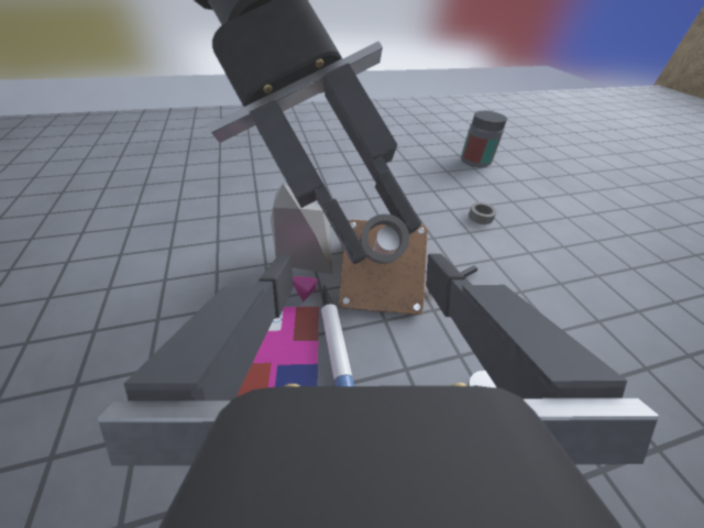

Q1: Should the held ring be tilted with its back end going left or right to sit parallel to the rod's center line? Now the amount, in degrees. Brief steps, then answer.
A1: Leading end at (382, 241)
10 mm back along its center line: (384, 237)
If it were straight, that would be at (384, 237)
The difference has a component of 0.6 px right
At about 1.77 px/mm, that's 0.6 / 1.77 = 0.3 mm
Its back end leans asin(0.3 / 10) = 2° that way, so its leading end points left
=> 2° left
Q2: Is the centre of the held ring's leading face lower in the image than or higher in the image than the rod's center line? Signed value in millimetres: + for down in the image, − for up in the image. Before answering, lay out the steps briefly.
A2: Leading end at (382, 241), rod at (389, 237)
Gap along the axis ≈ 4.5 mm
Pushed straight on, it lands at (382, 242)
Its miss has a component of 4.8 px down in the image
Scale that way ≈ 1.61 px/mm
Offset = 4.8 / 1.61 = 3.0 mm
=> 3.0
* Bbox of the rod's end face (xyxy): [377, 225, 402, 249]
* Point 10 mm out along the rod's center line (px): (391, 234)
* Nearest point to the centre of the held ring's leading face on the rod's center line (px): (390, 236)
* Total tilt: 2°
